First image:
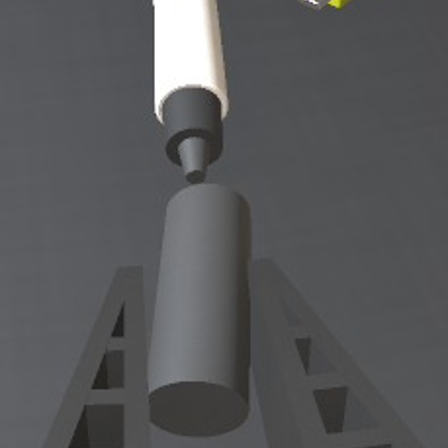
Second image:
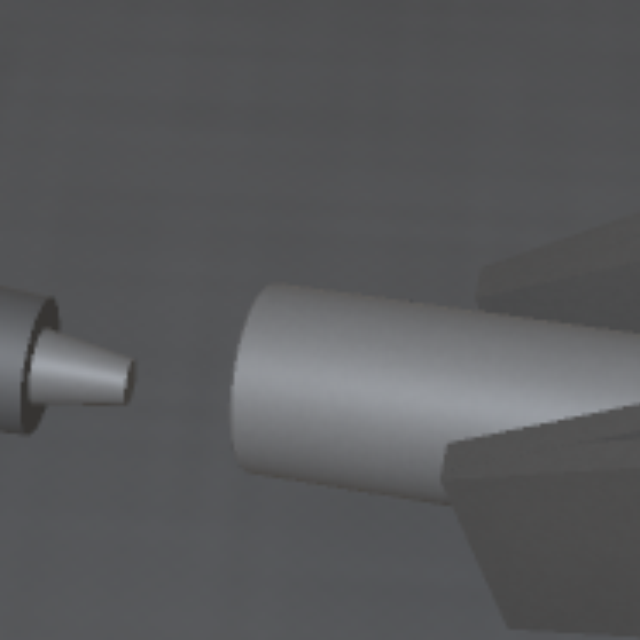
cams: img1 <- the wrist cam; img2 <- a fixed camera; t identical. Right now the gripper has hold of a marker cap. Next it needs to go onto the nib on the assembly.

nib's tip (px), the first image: (195,177)
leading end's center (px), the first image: (208,214)
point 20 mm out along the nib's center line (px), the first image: (199,254)
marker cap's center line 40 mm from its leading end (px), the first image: (197,382)
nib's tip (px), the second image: (130,382)
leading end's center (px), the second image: (259,377)
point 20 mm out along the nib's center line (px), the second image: (355,421)
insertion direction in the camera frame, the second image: [-0.96, -0.13, 0.23]
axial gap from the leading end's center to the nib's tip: 11.1 mm
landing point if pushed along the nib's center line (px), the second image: (136,355)
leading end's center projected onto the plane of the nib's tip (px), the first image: (205,172)

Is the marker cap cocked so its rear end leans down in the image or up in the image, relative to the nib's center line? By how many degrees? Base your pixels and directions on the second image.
up, 1 deg

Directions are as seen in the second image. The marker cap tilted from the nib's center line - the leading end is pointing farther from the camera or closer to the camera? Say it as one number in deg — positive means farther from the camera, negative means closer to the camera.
8

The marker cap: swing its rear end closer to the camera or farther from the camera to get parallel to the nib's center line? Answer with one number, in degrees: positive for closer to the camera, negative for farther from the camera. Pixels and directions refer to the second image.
-8

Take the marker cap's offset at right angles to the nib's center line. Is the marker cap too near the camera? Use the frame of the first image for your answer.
Yes

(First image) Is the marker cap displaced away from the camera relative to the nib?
No
